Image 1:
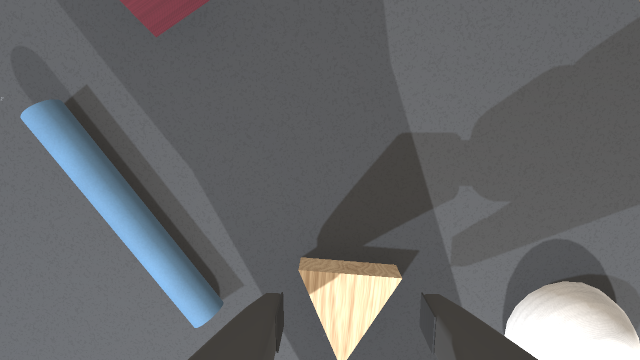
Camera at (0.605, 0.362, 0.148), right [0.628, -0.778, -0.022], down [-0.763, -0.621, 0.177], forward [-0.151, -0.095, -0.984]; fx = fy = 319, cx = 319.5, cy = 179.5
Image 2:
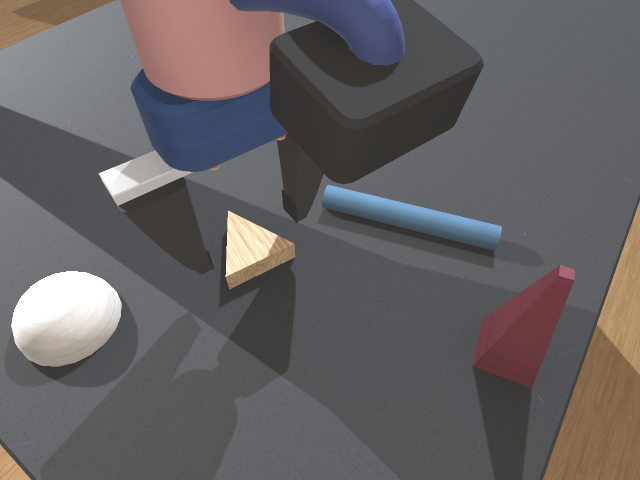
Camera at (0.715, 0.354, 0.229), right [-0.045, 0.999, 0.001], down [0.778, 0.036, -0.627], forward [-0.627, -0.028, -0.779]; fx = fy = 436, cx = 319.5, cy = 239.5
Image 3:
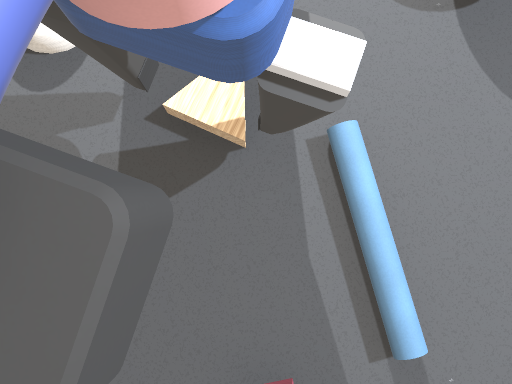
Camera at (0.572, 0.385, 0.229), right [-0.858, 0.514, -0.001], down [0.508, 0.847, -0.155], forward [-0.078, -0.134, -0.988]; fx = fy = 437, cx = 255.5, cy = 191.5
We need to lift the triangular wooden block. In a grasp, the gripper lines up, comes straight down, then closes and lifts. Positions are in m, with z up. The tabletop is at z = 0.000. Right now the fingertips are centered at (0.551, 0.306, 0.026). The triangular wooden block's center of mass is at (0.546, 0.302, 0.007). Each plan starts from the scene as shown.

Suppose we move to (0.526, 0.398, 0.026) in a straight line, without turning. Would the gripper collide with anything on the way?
No

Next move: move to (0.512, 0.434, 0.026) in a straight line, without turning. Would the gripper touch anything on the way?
No.

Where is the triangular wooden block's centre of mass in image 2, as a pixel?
(250, 249)

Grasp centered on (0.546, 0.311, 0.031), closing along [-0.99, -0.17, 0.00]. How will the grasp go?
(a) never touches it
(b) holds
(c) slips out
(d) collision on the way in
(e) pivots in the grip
a

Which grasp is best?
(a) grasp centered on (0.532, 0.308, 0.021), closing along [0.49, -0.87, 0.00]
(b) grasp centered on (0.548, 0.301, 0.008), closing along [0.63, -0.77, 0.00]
(b)

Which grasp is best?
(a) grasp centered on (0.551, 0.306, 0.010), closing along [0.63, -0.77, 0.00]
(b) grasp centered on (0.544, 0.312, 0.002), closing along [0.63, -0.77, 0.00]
(a)
